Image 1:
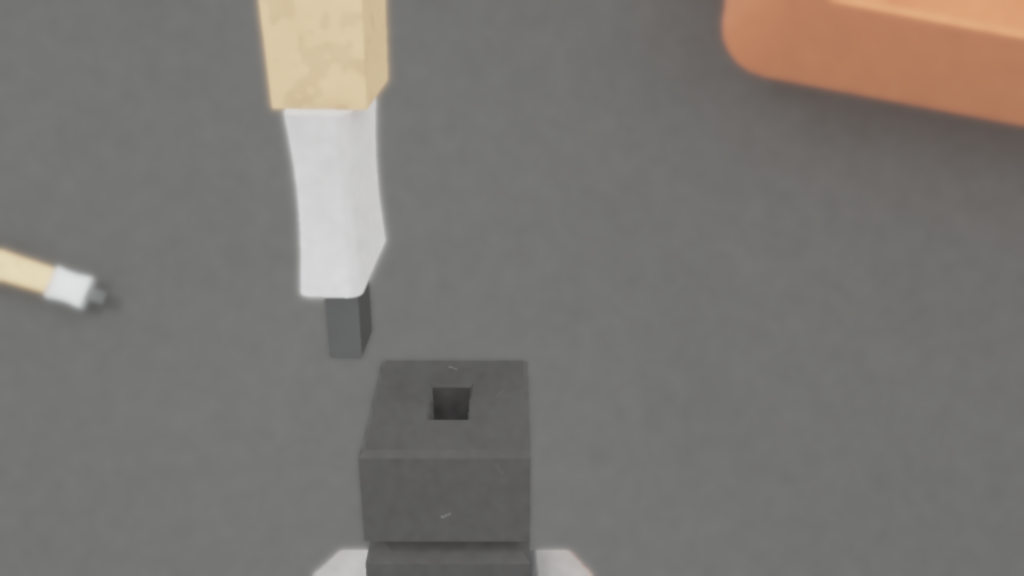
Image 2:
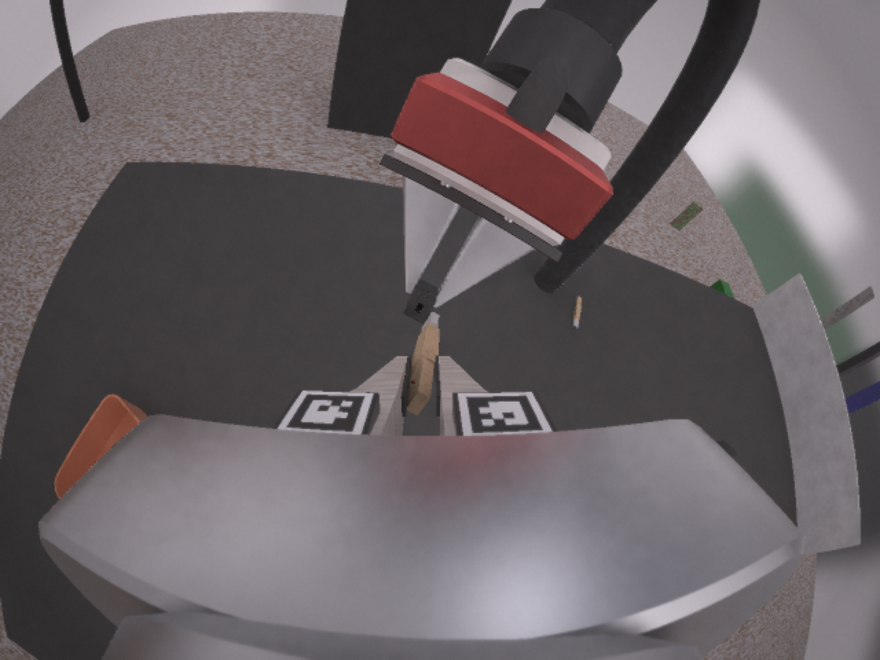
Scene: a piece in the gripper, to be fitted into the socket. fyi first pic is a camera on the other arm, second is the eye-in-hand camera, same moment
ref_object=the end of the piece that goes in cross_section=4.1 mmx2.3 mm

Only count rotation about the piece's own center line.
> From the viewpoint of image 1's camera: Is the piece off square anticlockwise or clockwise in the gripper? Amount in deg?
31 deg clockwise
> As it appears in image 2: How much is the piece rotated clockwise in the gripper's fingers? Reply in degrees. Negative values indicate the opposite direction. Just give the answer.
+31
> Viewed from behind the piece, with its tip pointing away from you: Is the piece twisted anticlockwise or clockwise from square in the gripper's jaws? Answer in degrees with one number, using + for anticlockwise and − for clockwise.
-31
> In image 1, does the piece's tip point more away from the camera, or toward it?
away
